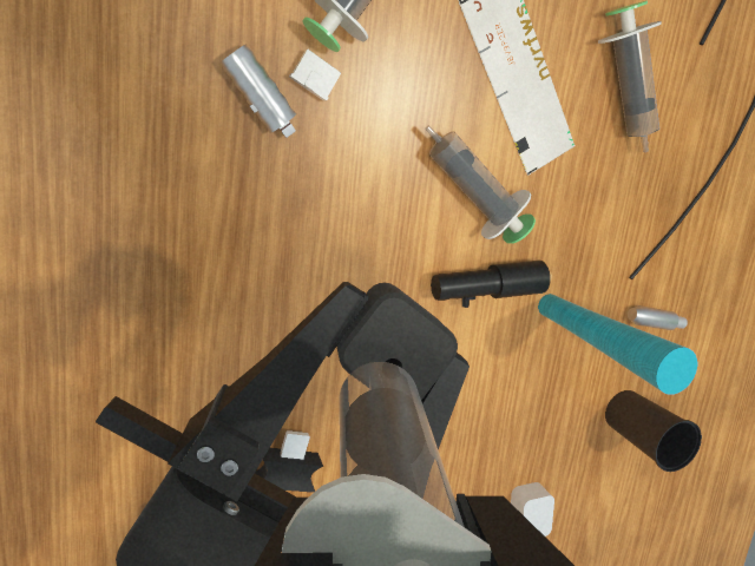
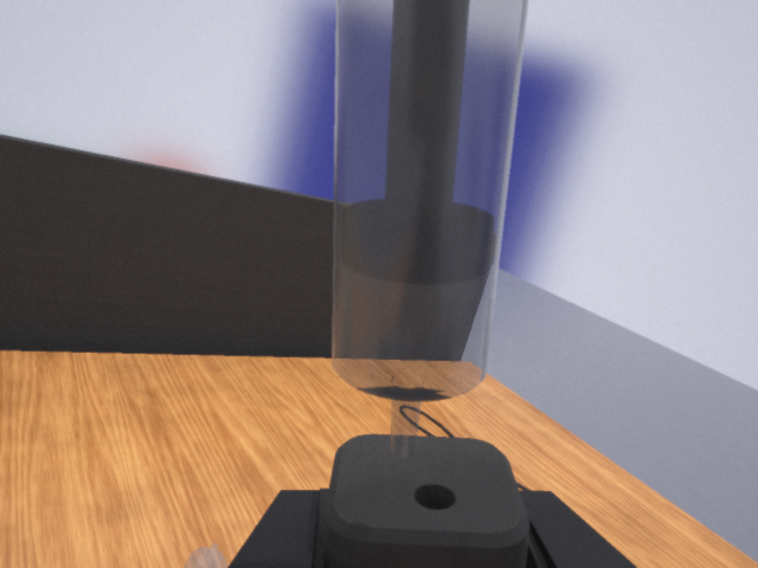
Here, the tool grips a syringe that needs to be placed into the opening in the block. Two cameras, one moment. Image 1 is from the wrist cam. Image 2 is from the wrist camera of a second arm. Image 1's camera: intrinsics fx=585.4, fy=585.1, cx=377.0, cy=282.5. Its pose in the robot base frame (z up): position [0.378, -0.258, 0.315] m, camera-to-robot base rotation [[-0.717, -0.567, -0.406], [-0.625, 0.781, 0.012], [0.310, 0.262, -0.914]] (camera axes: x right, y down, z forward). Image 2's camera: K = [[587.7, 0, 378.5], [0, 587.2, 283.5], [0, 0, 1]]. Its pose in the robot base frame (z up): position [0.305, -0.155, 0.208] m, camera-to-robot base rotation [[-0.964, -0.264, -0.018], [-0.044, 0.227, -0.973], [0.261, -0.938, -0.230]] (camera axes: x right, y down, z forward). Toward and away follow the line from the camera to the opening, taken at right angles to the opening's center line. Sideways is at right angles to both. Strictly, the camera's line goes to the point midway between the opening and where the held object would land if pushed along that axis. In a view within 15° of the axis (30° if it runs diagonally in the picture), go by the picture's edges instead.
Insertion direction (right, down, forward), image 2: [-0.03, 0.97, 0.25]
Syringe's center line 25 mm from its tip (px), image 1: (381, 416)
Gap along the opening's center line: 10 mm
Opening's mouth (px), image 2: (434, 496)
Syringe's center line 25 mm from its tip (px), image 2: (413, 290)
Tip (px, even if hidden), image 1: (375, 378)
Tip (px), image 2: (403, 449)
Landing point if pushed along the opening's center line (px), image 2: (400, 510)
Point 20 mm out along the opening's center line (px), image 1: (403, 389)
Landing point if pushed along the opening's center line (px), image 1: (371, 368)

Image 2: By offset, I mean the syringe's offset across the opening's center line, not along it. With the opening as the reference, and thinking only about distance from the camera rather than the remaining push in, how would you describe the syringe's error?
Closer to the camera than the target

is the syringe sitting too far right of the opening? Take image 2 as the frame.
no

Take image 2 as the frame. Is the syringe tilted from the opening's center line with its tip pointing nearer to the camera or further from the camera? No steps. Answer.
Further

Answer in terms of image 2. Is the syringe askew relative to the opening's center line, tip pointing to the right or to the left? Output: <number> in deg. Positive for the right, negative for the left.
-1
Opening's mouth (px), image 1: (392, 368)
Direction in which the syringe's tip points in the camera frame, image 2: [-0.04, 0.94, 0.34]

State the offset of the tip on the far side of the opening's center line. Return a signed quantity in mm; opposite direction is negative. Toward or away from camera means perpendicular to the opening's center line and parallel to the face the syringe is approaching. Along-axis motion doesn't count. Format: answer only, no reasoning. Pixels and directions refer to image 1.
-3

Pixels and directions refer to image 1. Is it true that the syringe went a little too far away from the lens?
No

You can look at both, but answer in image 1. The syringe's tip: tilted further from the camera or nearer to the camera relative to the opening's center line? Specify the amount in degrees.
3° nearer

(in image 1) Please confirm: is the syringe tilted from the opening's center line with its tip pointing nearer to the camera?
Yes
